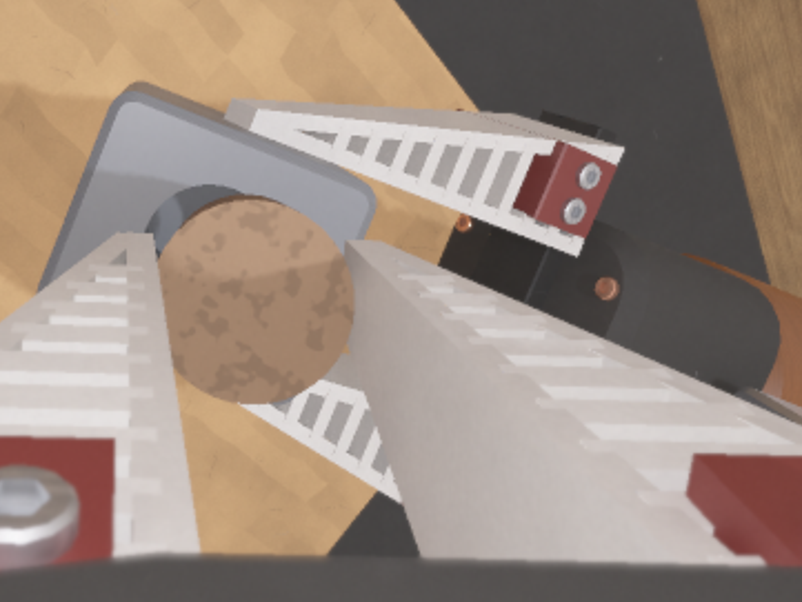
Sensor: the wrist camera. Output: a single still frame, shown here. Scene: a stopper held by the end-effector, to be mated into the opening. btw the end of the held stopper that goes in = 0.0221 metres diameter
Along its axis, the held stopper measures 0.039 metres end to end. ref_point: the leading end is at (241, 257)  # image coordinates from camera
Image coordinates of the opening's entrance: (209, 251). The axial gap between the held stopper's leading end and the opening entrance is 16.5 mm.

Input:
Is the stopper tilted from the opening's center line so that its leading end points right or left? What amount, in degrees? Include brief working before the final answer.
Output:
Leading end at (241, 257)
30 mm back along its center line: (248, 290)
If it were straight, that would be at (261, 307)
The difference has a component of 12.5 px left
At about 8.17 px/mm, that's 12.5 / 8.17 = 1.5 mm
Its rear end leans asin(1.5 / 30) = 3° that way, so its leading end points right
Answer: Right, 3°
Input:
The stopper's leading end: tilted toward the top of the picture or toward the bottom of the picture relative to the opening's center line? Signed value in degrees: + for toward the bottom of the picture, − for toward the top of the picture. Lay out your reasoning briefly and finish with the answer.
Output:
Leading end at (241, 257)
30 mm back along its center line: (248, 290)
If it were straight, that would be at (261, 307)
The difference has a component of 17.3 px toward the top of the picture
At about 8.04 px/mm, that's 17.3 / 8.04 = 2.2 mm
Its rear end leans asin(2.2 / 30) = 4° that way, so its leading end points toward the bottom of the picture
Answer: 4
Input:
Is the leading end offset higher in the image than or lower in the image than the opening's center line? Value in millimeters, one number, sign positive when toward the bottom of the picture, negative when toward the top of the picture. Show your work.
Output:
Leading end at (241, 257), opening at (209, 251)
Gap along the axis ≈ 16.5 mm
Pushed straight in, it lands at (233, 238)
Its miss has a component of 13.8 px toward the top of the picture
Scale that way ≈ 5.86 px/mm
Offset = 13.8 / 5.86 = 2.4 mm
Answer: -2.4
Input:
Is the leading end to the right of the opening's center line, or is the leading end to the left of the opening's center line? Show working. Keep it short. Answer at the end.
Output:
Leading end at (241, 257), opening at (209, 251)
Gap along the axis ≈ 16.5 mm
Pushed straight in, it lands at (233, 238)
Its miss has a component of 24.3 px right
Scale that way ≈ 5.93 px/mm
Offset = 24.3 / 5.93 = 4.1 mm
Answer: Right
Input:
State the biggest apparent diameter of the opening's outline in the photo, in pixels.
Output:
135 px
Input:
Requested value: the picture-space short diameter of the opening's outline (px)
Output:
133 px
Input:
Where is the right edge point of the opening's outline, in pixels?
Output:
(277, 251)
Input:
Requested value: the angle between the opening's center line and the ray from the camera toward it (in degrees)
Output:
12°
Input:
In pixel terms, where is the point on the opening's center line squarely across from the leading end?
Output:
(214, 273)
